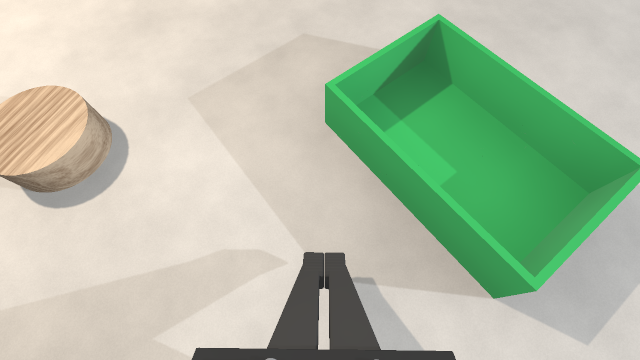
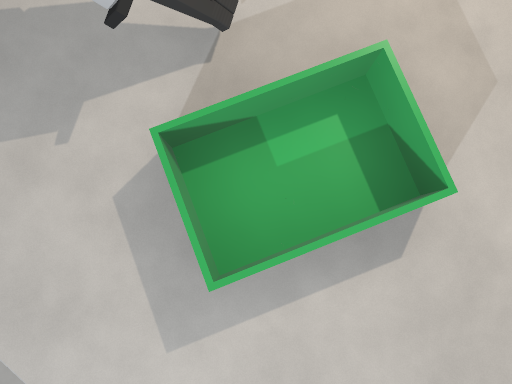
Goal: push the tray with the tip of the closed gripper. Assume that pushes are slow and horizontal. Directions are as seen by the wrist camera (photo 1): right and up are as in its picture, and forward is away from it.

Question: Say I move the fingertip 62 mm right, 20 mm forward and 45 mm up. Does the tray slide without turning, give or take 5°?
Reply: Yes

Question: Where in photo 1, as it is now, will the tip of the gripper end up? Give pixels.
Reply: (430, 171)

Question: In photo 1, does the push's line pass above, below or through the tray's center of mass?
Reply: Through it
